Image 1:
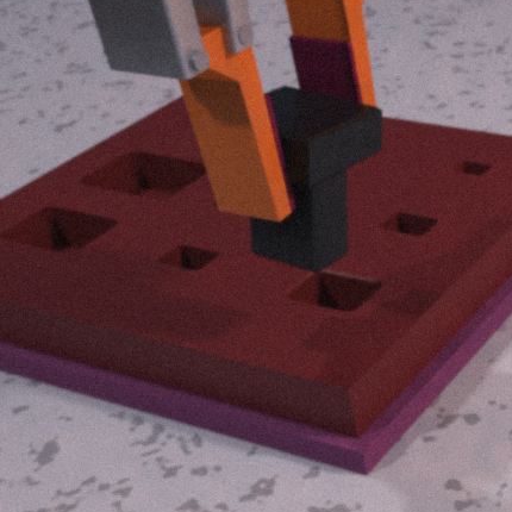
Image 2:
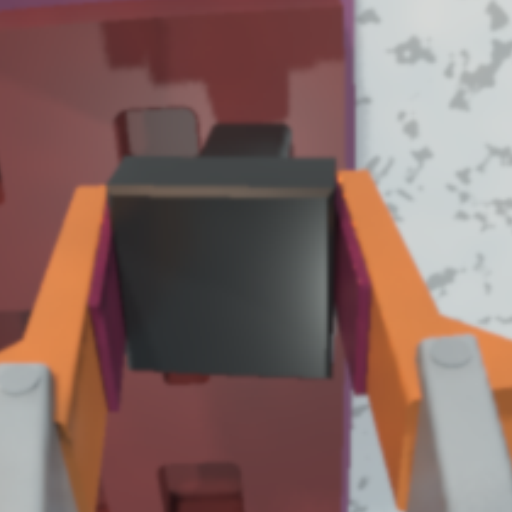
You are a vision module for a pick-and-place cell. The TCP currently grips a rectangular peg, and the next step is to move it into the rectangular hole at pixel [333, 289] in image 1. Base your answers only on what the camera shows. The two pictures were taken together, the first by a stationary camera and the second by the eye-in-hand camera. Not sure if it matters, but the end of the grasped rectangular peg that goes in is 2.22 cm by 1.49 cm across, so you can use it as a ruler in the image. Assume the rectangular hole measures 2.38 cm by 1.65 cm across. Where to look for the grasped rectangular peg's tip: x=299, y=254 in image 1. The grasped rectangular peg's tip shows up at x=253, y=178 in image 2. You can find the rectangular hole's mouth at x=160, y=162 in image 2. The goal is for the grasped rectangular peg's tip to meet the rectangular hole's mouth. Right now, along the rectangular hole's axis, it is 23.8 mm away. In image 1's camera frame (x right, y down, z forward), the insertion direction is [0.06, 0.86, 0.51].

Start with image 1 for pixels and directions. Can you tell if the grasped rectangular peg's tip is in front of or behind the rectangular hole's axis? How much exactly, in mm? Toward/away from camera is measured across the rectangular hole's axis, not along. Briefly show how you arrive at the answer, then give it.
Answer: Image 1: tip at x=299, y=254, rectangular hole at x=333, y=289
Image 2: tip at x=253, y=178, rectangular hole at x=160, y=162
Let g be the gap along the axis, d the offset away from image 1's camera, and s the offset to the right in image 1
s ≈ -7.3 mm
In image 1 it looks 10.7 mm out along the axis: 0.86 g + 0.51 d + 0.01 s = 10.7
In image 2 it looks 17.2 mm across the axis (right is positive): -0.58 d - 0.81 s = 17.2
Solving: g = 24.1 mm, d = -19.5 mm
Answer: in front, 19.5 mm
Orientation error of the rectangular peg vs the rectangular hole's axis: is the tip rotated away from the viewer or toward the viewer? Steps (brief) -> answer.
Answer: If it were straight, the rectangular peg would be seen about 61° from end-on
It's seen about 65° from end-on
Its rear end leans 65 - 61 = 4° away from the viewer, so its tip points toward the viewer
Answer: toward
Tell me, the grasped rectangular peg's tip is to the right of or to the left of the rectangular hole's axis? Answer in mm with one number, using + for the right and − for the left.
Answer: -7.3
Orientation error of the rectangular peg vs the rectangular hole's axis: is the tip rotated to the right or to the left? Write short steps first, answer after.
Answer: Tip at x=299, y=254
30 mm back along its center line: x=296, y=148
If it were straight, that would be at x=279, y=152
The difference has a component of 17.3 px to the right
At about 4.02 px/mm, that's 17.3 / 4.02 = 4.3 mm
Its rear end leans asin(4.3 / 30) = 8° that way, so its tip points to the left
Answer: left
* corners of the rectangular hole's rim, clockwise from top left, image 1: x=283, y=296, x=316, y=268, x=383, y=282, x=352, y=311
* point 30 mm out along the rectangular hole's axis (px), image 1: x=317, y=197
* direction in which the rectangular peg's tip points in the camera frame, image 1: [-0.07, 0.90, 0.43]
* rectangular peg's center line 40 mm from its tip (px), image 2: x=222, y=290
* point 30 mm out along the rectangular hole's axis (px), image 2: x=149, y=234
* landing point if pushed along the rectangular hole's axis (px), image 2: x=249, y=126
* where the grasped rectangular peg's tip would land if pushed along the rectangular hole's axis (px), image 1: x=314, y=329
